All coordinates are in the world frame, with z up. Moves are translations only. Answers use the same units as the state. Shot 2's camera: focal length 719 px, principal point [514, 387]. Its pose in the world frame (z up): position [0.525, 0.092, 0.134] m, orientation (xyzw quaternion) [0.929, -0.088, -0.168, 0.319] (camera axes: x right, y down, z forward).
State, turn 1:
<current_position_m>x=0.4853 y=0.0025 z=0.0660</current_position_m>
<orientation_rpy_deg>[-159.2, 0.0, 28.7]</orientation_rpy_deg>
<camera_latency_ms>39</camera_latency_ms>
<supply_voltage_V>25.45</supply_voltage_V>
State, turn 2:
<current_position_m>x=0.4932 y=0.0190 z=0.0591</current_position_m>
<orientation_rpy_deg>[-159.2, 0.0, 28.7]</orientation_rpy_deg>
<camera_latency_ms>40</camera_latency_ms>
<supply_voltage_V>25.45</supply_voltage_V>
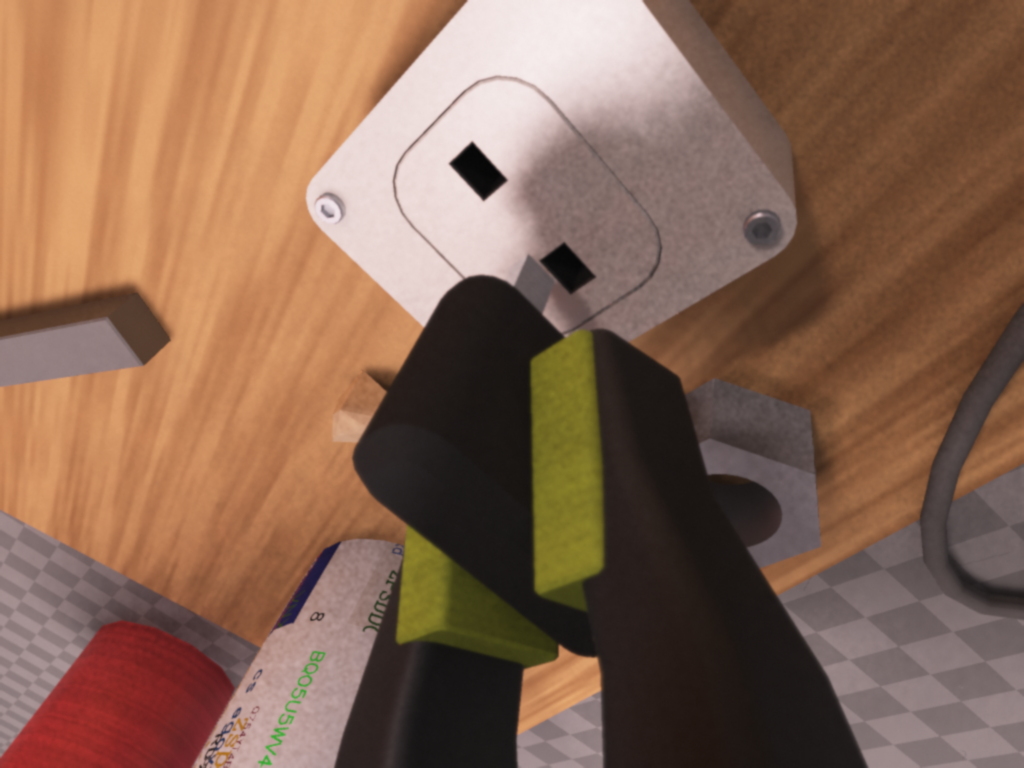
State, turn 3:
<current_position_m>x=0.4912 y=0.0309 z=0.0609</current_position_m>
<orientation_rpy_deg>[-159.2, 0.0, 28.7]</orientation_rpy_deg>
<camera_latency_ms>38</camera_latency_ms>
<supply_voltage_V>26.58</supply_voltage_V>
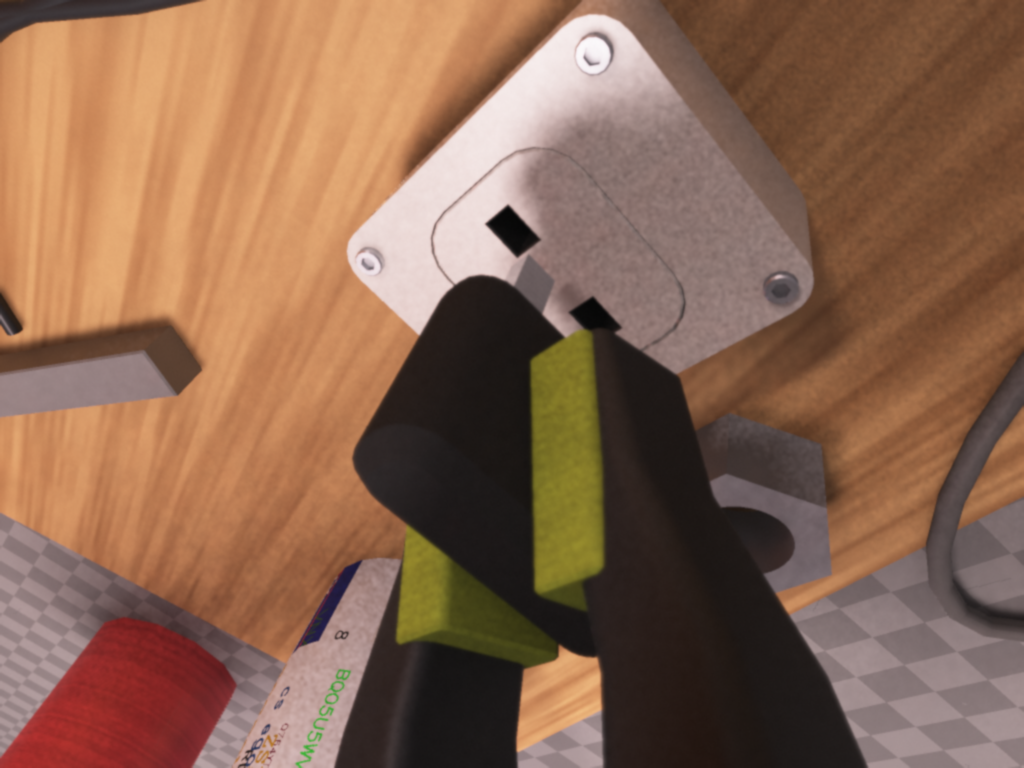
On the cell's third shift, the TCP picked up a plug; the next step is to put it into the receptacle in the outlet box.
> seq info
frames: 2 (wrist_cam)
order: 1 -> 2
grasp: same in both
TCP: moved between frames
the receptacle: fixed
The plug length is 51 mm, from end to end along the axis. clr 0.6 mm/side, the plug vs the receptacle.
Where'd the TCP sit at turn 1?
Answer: x=0.4853 y=0.0025 z=0.0660

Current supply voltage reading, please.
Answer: 26.58 V

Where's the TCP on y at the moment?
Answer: 0.0309 m
